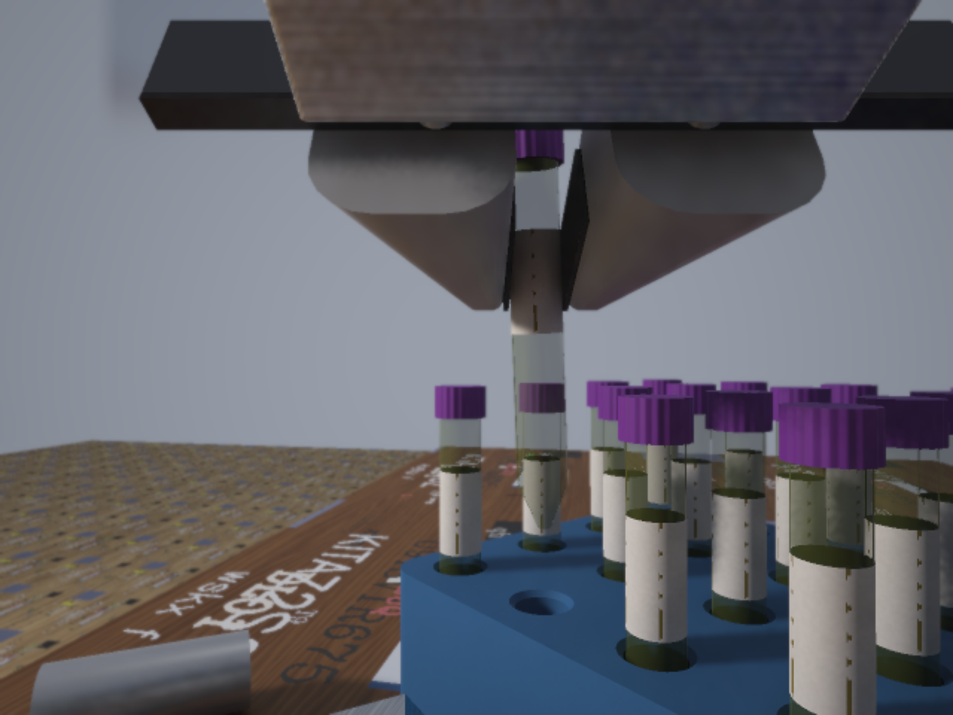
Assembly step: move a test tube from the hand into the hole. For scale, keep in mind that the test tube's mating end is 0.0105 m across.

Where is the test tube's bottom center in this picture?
x=544, y=527
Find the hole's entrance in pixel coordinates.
x=541, y=601
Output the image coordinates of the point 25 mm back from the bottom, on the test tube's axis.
x=540, y=408
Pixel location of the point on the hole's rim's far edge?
x=541, y=591
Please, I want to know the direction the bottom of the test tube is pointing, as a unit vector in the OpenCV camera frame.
[0.04, 1.00, 0.07]
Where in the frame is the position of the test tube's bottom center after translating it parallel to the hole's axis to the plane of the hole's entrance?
x=544, y=610
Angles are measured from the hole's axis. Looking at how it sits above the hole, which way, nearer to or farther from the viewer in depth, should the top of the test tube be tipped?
Away from the viewer
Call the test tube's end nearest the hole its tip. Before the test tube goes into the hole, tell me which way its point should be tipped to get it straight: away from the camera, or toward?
Toward
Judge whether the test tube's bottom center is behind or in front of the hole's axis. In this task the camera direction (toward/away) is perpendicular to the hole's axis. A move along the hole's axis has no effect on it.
in front
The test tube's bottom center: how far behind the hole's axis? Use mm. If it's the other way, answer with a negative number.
-4.5
